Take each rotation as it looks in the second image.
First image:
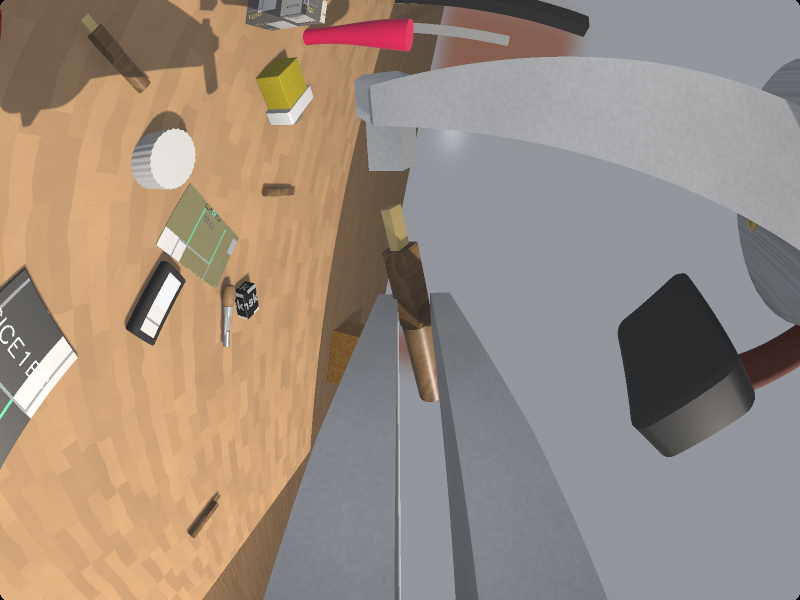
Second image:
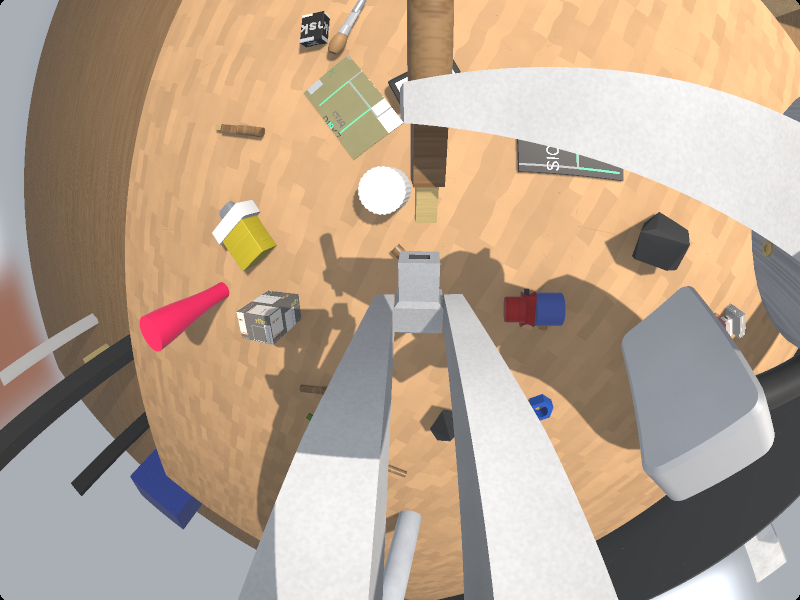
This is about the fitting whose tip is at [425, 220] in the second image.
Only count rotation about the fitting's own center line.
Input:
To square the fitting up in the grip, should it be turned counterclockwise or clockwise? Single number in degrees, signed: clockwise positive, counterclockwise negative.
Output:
+30
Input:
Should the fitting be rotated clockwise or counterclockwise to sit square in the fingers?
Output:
Clockwise
